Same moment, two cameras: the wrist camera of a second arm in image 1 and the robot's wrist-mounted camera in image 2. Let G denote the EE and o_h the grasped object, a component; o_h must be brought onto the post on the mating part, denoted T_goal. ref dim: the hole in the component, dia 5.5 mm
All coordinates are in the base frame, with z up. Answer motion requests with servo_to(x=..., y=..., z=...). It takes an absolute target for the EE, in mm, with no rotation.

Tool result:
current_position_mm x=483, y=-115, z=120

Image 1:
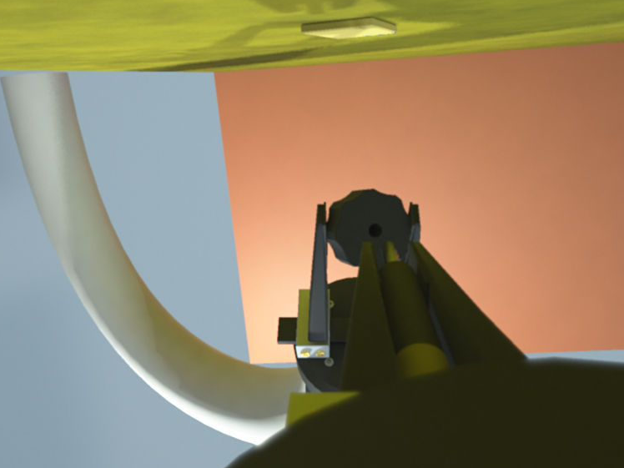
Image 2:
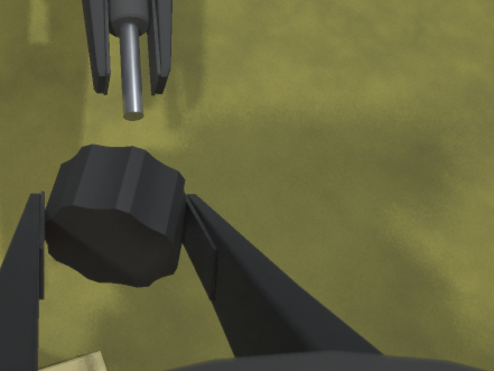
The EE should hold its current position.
servo_to(x=483, y=-115, z=120)
